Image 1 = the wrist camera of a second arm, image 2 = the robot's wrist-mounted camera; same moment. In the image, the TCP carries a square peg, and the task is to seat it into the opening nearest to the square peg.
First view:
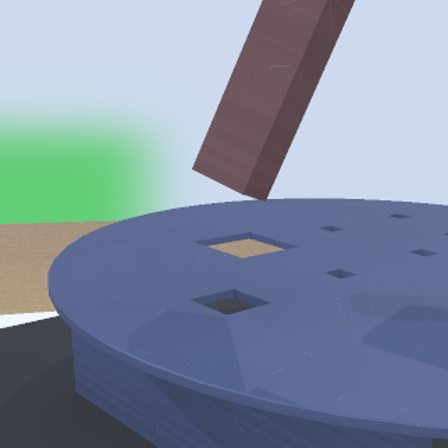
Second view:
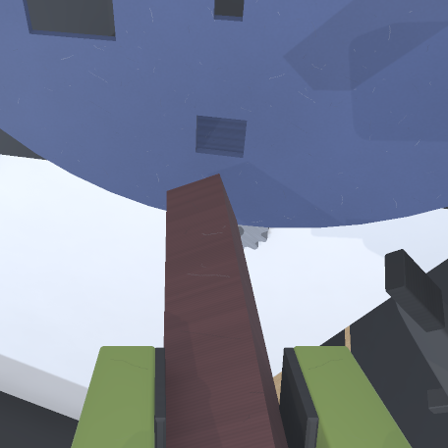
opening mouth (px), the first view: (230, 301)
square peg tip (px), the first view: (229, 186)
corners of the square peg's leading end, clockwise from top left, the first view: (191, 169), (218, 178), (265, 201), (242, 194)
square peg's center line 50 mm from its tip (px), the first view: (306, 8)
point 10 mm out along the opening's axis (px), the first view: (230, 267)
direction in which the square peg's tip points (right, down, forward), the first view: [-0.42, 0.89, 0.20]
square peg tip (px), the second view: (202, 205)
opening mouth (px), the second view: (220, 137)
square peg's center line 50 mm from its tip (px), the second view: (213, 308)
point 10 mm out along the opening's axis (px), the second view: (216, 156)
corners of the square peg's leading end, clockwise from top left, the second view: (166, 191), (219, 173), (236, 220), (185, 236)
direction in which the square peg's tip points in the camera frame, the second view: [0.02, -0.37, 0.93]
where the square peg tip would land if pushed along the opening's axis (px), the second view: (215, 135)
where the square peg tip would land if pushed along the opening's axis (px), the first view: (228, 299)

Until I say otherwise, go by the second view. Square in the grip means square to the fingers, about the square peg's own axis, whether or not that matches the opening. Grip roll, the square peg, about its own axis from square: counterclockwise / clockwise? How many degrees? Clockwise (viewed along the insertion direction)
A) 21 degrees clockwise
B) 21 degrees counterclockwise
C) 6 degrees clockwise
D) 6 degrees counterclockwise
B

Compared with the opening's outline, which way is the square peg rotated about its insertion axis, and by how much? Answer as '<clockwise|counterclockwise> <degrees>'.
counterclockwise 22

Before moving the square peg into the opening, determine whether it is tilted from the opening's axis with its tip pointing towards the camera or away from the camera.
away

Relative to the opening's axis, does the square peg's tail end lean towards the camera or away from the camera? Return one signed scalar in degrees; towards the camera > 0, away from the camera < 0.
22

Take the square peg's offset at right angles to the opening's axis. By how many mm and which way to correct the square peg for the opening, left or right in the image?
2 mm right

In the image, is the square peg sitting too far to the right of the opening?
No

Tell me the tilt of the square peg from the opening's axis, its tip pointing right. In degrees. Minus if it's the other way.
-8

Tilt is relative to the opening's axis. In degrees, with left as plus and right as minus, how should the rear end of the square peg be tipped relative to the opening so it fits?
+8°
